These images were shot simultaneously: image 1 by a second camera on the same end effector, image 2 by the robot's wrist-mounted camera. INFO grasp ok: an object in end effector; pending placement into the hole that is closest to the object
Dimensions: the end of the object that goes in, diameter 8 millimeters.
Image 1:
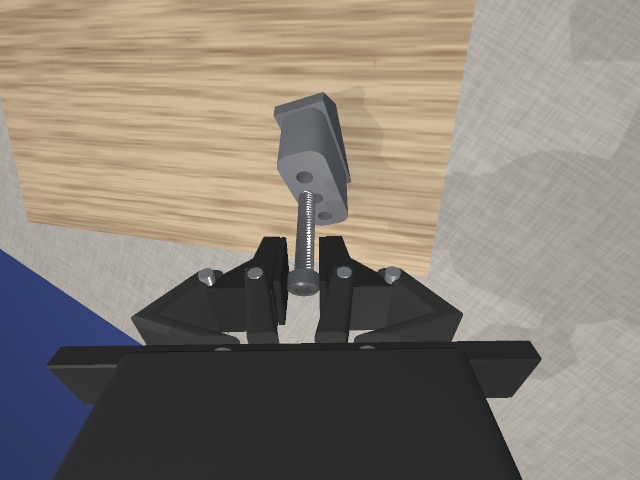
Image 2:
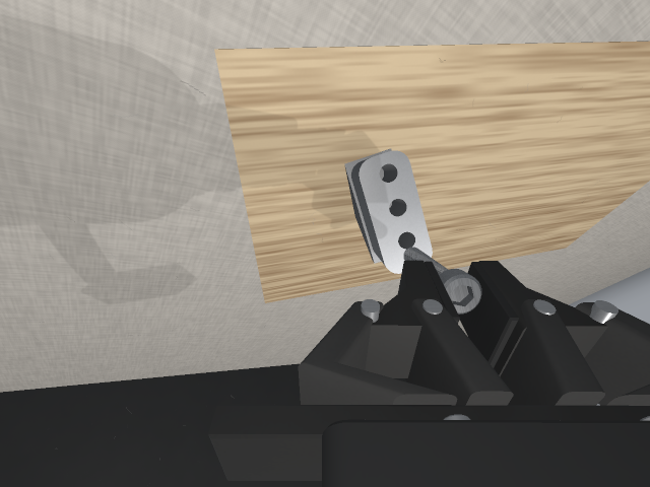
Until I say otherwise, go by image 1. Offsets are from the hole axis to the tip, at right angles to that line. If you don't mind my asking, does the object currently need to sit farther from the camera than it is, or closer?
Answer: farther

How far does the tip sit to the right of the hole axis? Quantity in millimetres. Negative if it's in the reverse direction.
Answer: 1.7

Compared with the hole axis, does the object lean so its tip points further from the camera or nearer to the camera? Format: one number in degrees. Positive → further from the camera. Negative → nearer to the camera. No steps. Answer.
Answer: 0
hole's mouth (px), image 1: [304, 177]
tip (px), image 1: [307, 196]
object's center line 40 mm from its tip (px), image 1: [303, 274]
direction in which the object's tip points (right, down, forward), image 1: [0.01, -0.85, 0.53]
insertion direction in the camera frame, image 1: [0.01, -0.85, 0.53]
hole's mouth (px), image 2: [406, 240]
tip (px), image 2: [411, 255]
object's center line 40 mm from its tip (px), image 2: [452, 287]
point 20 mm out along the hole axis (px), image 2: [420, 250]
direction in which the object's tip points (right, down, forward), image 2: [-0.03, -0.21, 0.98]
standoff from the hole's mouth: 15.1 mm
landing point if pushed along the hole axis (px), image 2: [402, 247]
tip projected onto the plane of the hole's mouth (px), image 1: [308, 172]
